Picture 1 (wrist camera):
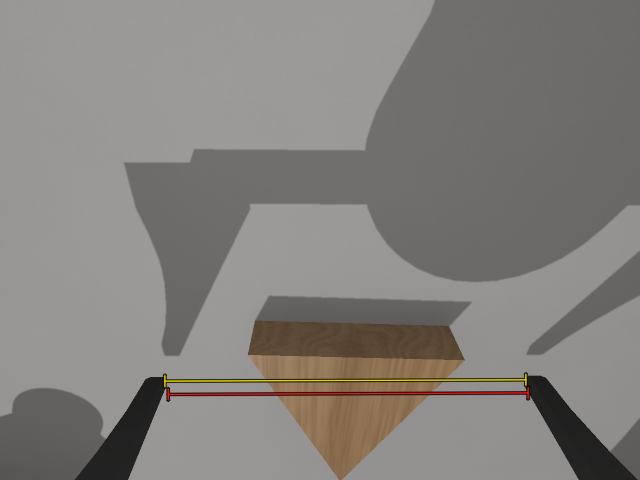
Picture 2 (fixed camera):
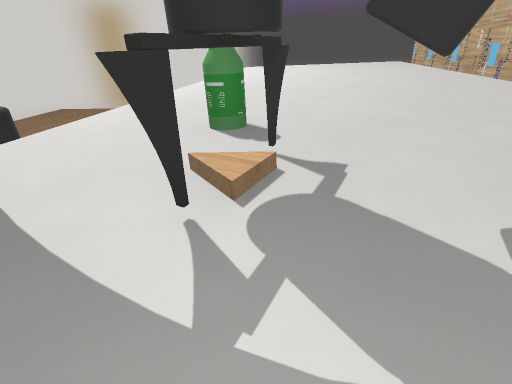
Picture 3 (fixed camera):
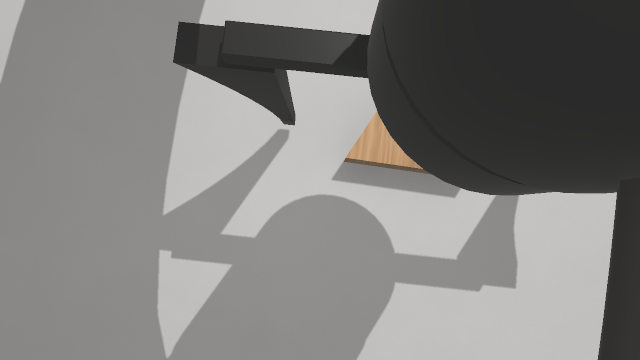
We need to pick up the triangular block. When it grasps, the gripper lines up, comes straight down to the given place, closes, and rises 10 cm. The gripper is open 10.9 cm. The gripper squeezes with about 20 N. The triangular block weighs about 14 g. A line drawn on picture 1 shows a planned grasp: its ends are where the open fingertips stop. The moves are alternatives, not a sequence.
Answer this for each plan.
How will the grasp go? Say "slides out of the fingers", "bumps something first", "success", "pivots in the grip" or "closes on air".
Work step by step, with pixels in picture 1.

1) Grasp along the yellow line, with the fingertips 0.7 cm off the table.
Open fingertips: (164, 381) and (525, 379)
Way in: clear.
The fingers overlap it by 0.6 cm from their tips.
Width at the pads: 4.3 cm
Once gripped, the pads press on it about 25° from head-on.
Weight: about 14 g
Center of mass: (348, 387), 0.4 cm horizontally from the middle of where it's gripped
The pads can hold that.
Answer: success

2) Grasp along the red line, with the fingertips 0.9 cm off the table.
Open fingertips: (168, 394) and (528, 392)
Way in: clear.
The fingers overlap it by 0.4 cm from their tips.
Width at the pads: 4.0 cm
Once gripped, the pads press on it about 25° from head-on.
Weight: about 14 g
Center of mass: (348, 387), 0.1 cm horizontally from the middle of where it's gripped
The pads can hold that.
Answer: success
